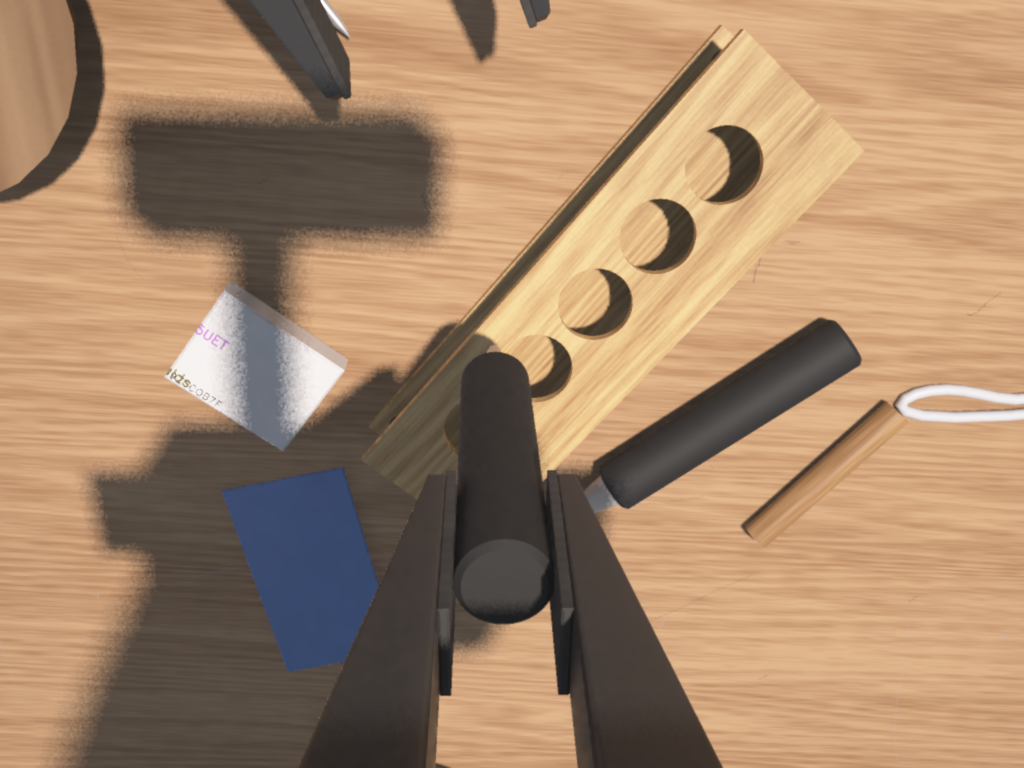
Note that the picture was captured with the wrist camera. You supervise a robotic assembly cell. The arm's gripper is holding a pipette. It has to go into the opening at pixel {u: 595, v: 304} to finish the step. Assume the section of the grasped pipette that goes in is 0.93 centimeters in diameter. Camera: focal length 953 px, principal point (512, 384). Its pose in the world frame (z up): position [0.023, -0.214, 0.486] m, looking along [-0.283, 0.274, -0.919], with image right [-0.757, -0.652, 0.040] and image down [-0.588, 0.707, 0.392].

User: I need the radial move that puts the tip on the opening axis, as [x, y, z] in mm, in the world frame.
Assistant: [-13.4, -20.4, 0.0]
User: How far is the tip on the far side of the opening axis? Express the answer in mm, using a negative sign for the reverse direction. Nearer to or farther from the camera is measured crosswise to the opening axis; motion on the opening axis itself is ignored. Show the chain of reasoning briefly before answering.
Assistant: Tip at (493, 349), opening at (595, 304)
Gap along the axis ≈ 9.7 mm
Pushed straight in, it lands at (492, 333)
Its miss has a component of 6.8 px away from the camera
Scale that way ≈ 4.13 px/mm
Offset = 6.8 / 4.13 = 1.6 mm
Answer: 1.6
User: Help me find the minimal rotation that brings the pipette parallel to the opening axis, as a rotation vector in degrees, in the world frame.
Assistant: [0, 0, 0]
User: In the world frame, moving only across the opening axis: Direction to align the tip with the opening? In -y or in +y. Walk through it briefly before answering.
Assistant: Move right ≈ 24.3 mm, along [-0.60, -0.80, 0.00]
Move away from the camera ≈ -1.6 mm, along [-0.80, 0.60, 0.00]
y: 24.3 × -0.8 + -1.6 × 0.6 = -20.4 mm
Answer: -y
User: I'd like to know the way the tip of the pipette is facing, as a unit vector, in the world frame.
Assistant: [0.00, 0.00, -1.00]
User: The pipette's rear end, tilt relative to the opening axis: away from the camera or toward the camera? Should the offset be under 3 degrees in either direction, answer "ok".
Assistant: ok
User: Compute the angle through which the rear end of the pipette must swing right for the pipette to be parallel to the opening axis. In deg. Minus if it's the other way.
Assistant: 0
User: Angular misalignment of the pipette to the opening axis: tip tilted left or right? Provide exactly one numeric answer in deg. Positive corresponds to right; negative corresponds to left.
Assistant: 0
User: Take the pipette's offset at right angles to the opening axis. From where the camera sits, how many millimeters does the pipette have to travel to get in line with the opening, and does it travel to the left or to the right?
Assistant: 24.3 mm, to the right
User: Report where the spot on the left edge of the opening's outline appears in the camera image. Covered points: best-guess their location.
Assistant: (558, 312)
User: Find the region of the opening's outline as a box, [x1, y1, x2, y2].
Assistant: [558, 268, 632, 339]
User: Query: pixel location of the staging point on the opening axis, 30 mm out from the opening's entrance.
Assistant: (613, 352)
